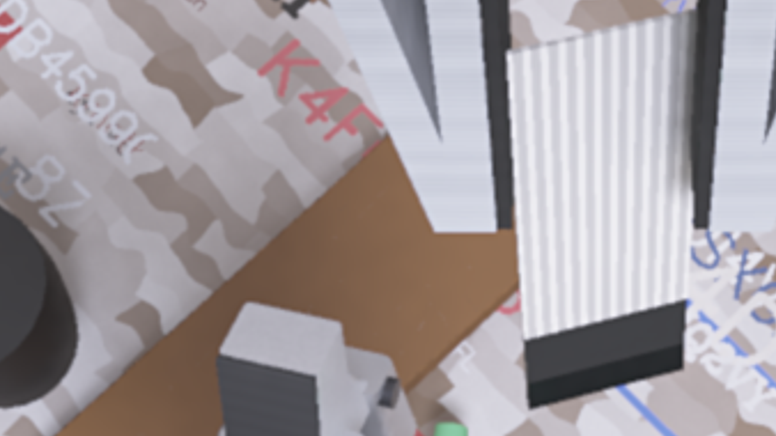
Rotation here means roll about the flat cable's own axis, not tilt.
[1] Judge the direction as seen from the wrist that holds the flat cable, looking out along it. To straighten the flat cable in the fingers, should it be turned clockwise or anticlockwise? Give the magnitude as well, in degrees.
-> clockwise, 18°

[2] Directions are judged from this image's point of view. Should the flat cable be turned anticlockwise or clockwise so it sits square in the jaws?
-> clockwise

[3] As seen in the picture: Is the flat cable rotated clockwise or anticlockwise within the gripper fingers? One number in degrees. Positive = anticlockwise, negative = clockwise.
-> 18
